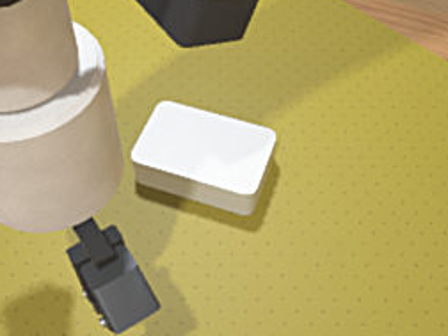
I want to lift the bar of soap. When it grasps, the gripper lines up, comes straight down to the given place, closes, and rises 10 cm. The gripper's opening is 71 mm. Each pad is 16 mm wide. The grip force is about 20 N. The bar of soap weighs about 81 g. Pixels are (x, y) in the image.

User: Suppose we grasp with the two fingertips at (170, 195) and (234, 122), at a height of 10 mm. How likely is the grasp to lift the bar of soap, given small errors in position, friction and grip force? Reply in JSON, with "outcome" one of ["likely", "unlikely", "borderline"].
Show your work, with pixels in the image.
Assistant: Way in: clear.
The fingers overlap it by 14 mm from their tips.
Width at the pads: 58 mm
Once gripped, the pads press on it about 15° from head-on.
Weight: about 81 g
Center of mass: (204, 156), 1 mm horizontally from the middle of where it's gripped
The pads can hold that.
Answer: {"outcome": "likely"}
